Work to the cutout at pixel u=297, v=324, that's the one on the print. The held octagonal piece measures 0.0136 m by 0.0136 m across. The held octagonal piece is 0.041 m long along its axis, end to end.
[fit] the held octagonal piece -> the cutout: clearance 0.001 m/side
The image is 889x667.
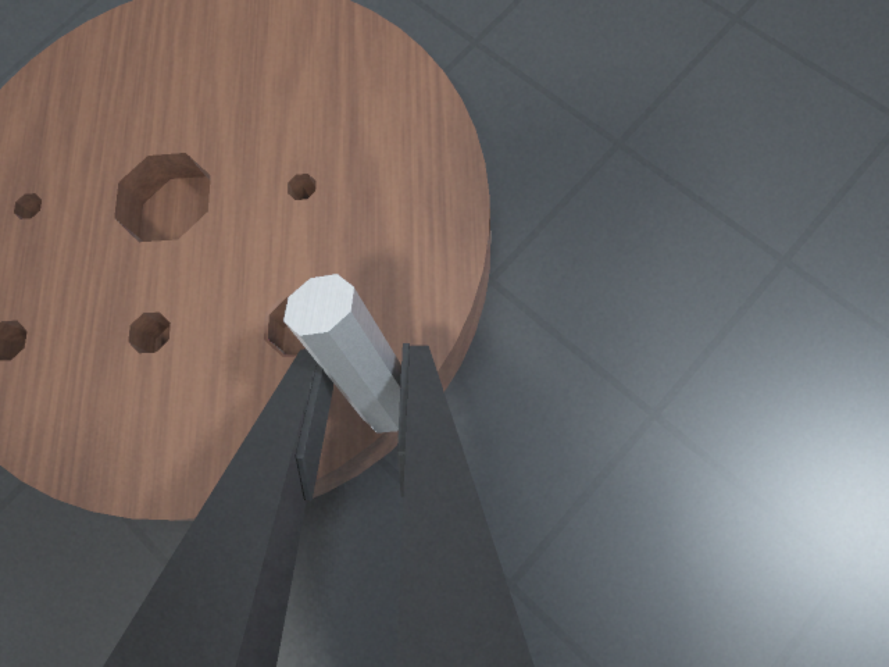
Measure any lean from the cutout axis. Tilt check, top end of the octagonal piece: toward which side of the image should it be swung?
Right
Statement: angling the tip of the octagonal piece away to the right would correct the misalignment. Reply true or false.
false
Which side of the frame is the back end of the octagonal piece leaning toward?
Left
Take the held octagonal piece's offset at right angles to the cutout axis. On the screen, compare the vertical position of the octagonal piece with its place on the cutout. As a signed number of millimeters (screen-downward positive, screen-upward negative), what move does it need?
-21.9 mm
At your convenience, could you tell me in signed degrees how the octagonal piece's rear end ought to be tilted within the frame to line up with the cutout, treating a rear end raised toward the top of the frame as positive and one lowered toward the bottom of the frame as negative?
-18°
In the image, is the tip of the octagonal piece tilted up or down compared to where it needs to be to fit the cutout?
down
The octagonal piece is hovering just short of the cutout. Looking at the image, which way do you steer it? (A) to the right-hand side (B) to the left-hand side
B
